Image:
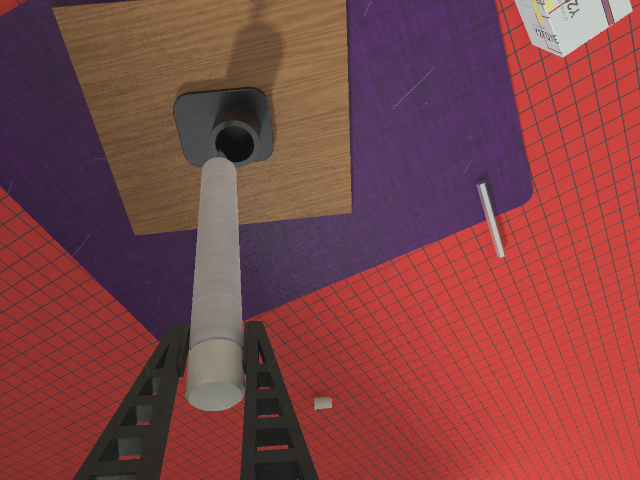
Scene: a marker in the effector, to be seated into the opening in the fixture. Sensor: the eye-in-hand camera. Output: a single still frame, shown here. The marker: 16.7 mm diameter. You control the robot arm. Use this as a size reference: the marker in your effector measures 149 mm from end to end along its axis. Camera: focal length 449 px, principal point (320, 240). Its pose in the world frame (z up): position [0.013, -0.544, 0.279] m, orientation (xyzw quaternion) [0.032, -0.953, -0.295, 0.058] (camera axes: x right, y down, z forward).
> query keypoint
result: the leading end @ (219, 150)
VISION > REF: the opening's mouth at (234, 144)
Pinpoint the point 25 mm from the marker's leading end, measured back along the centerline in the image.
(219, 174)
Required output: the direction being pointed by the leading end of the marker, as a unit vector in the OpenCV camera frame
[-0.16, -0.62, 0.76]
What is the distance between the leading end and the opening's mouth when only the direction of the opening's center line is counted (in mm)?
7.3 mm
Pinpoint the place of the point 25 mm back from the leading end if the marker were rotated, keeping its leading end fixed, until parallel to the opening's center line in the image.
(215, 170)
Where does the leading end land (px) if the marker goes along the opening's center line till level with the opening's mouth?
(220, 145)
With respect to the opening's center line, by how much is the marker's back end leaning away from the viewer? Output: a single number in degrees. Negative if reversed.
+3
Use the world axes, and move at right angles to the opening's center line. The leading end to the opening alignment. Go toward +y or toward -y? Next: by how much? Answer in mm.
-y, 0.8 mm
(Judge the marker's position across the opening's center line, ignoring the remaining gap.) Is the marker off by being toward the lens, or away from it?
Away from the lens, 2.2 mm.
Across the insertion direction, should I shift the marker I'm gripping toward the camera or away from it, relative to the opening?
I should shift it toward the camera.
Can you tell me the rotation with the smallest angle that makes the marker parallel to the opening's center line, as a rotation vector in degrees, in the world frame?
[4, 5, 0]
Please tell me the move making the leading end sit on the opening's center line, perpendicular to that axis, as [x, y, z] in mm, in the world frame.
[-7.6, -0.8, 0.0]
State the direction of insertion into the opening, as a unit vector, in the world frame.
[0.00, 0.00, -1.00]
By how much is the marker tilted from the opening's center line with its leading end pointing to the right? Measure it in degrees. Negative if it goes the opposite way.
-5
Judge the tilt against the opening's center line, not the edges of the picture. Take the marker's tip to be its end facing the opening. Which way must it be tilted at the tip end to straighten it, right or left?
right
